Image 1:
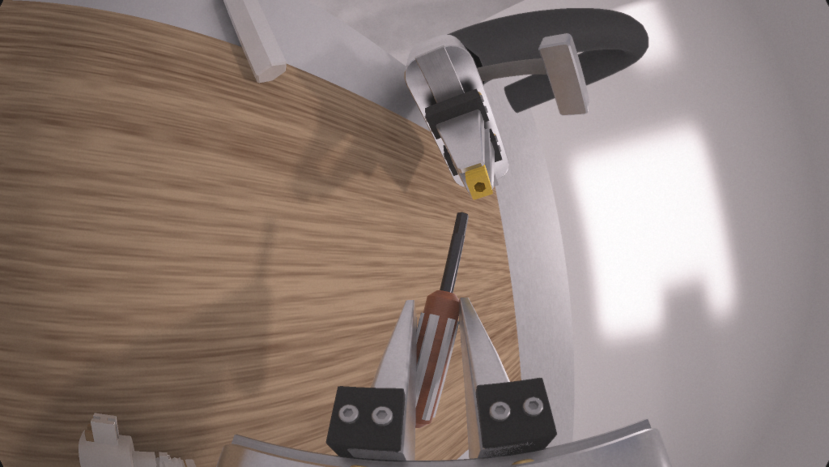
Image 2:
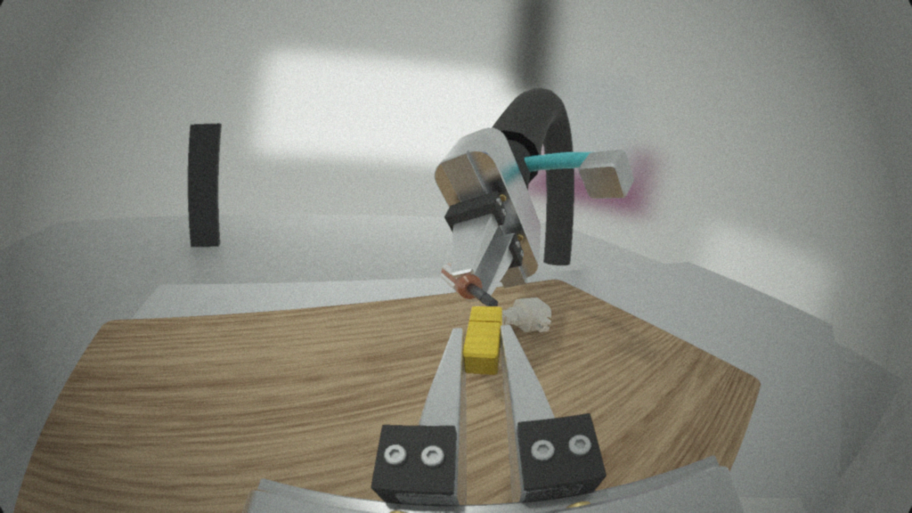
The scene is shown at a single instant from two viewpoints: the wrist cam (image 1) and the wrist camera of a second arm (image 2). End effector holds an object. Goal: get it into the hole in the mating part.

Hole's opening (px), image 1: (479, 187)
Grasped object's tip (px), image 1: (463, 214)
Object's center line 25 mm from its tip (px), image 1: (451, 270)
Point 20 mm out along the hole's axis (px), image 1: (484, 210)
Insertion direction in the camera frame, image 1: [0.09, -0.61, 0.78]
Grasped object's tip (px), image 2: (493, 304)
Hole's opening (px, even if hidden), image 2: (487, 317)
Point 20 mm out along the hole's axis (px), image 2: (491, 285)
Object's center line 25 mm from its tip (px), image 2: (476, 291)
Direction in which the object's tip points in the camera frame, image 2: [0.23, 0.11, -0.97]
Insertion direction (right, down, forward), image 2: [-0.17, 0.52, -0.84]
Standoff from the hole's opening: 19 mm
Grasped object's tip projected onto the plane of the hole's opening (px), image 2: (489, 334)
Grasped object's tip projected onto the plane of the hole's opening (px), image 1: (461, 192)
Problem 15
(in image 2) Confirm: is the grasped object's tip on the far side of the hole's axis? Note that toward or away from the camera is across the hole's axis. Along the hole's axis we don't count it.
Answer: Yes
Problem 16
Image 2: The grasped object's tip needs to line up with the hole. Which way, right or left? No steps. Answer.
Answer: Left
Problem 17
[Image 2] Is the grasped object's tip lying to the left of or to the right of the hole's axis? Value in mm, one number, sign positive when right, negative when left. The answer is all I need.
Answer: +2
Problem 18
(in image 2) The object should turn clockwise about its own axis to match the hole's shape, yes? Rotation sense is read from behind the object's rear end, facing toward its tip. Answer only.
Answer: No
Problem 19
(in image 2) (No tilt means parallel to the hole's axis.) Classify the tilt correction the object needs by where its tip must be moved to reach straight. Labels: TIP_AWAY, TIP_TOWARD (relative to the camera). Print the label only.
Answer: TIP_AWAY
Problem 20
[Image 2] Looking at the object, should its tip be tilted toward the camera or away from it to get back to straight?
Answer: away
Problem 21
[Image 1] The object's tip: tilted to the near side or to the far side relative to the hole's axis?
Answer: Near side
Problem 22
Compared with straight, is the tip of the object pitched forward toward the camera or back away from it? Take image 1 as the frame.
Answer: The tip is pitched forward toward the camera.
